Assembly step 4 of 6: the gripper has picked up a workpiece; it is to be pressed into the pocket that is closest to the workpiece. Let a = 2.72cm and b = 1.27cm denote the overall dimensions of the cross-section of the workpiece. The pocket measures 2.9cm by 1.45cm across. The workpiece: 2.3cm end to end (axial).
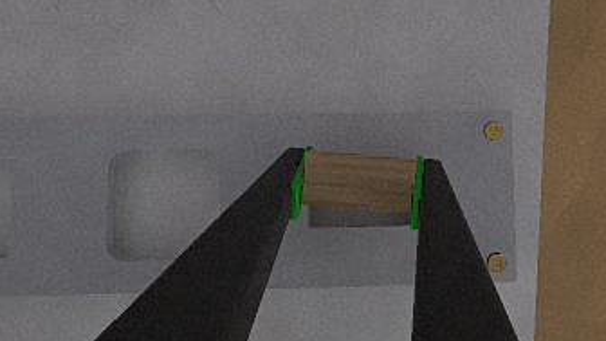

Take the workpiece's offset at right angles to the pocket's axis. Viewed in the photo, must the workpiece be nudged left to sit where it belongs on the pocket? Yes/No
Yes

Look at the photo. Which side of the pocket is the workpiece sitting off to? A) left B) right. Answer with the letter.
B

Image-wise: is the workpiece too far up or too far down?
Too far up

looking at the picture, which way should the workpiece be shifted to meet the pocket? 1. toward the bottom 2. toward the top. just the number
1

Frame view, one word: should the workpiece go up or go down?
down

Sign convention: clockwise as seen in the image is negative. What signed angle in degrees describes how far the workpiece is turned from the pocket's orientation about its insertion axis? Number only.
-5.8

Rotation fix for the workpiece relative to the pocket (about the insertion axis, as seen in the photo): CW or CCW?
CCW

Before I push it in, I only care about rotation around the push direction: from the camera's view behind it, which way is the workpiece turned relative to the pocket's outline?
Clockwise
